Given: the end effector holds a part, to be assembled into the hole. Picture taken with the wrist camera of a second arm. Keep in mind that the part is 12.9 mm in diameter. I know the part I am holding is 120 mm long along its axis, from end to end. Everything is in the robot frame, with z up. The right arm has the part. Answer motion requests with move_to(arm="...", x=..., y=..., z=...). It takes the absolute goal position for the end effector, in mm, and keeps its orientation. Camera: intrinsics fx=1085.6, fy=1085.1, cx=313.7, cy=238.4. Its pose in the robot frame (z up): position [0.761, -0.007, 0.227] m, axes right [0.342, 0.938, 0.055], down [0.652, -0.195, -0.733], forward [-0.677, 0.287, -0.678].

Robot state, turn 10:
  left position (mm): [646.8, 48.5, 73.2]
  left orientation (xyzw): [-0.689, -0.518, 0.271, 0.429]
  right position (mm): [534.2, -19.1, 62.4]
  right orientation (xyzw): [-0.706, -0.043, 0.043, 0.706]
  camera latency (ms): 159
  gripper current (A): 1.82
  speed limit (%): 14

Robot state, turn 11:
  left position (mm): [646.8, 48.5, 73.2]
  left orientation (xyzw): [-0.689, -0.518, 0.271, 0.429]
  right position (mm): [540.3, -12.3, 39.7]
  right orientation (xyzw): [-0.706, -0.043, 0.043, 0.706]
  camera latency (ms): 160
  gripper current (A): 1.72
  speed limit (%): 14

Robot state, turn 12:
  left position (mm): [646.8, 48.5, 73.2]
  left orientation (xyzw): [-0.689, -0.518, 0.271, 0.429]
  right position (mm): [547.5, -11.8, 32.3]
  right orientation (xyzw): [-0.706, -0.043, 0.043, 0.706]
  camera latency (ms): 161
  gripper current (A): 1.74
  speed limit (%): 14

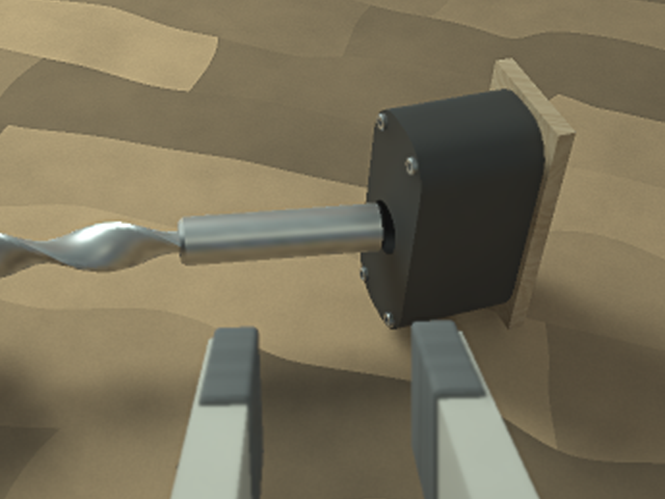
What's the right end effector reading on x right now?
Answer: 547.5 mm
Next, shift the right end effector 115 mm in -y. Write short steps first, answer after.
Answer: Now at [547.5, -11.8, 32.3]
Move by [0.0, -115.0, 0.0]
x: 547.5 + 0.0 = 547.5
y: -11.8 - 115.0 = -126.8
z: 32.3 + 0.0 = 32.3
=> move_to(arm="right", x=547.5, y=-126.8, z=32.3)
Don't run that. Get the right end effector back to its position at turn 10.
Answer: move_to(arm="right", x=534.2, y=-19.1, z=62.4)
